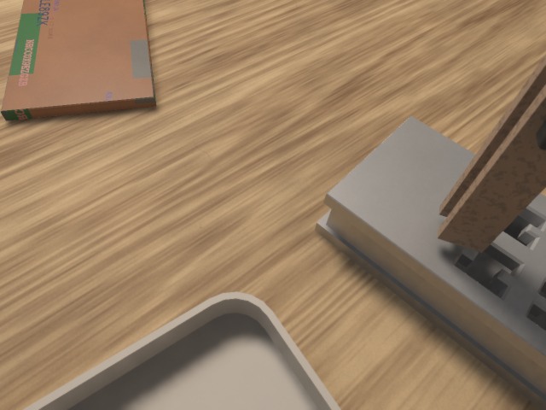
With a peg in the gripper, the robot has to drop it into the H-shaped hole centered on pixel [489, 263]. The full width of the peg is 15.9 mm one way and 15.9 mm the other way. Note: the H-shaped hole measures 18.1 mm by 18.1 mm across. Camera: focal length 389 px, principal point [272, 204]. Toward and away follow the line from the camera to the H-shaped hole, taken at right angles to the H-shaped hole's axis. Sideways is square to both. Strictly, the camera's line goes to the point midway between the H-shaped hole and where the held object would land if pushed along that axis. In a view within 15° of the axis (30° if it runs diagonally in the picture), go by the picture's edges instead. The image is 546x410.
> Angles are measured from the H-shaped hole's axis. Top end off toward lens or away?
away

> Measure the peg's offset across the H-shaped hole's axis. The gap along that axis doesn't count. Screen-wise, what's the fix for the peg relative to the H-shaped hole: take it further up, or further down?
Take it further down on the screen.

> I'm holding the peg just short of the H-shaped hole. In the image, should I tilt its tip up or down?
Up

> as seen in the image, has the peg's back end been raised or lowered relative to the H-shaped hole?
it's been raised.

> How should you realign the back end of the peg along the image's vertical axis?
Tilt it down

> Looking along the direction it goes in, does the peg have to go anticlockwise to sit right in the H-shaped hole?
No

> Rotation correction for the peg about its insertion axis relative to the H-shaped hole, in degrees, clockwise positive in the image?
+23.3

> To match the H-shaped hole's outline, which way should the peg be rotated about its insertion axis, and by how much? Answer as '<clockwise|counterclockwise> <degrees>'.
clockwise 23.3

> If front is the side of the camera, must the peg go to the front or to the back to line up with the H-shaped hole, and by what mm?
To the back, 0.9 mm.

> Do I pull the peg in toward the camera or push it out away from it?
Push it out away from the camera, 0.9 mm.
